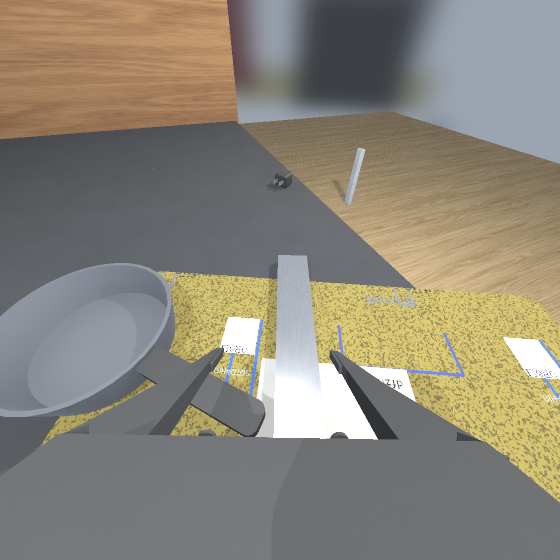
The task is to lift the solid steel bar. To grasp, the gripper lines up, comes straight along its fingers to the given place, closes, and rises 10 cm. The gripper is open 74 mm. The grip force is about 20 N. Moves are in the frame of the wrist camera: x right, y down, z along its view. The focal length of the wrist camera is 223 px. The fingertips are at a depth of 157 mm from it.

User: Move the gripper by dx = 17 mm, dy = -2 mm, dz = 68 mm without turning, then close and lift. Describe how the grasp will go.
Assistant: It's held firmly, and lifts cleanly.

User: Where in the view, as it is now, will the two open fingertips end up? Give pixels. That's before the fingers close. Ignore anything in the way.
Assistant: [258, 327] and [331, 329]
